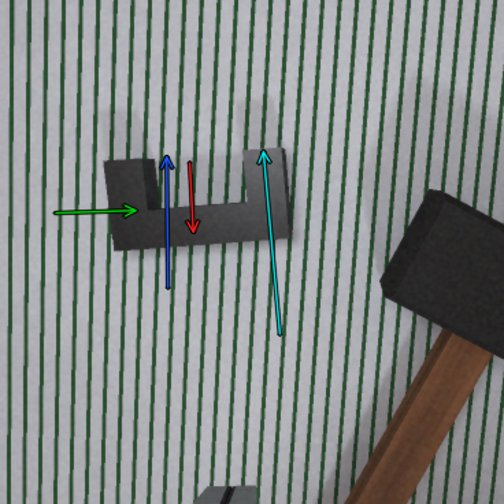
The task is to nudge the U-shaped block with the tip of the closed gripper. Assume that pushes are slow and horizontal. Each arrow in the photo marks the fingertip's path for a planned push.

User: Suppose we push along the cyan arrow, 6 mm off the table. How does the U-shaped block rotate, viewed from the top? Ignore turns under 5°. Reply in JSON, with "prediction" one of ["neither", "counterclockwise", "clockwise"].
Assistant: {"prediction": "counterclockwise"}

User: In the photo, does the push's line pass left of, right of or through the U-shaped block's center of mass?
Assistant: Right of it

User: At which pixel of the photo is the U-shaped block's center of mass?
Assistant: (202, 208)

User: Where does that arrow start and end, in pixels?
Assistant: From (279, 334) to (263, 151)
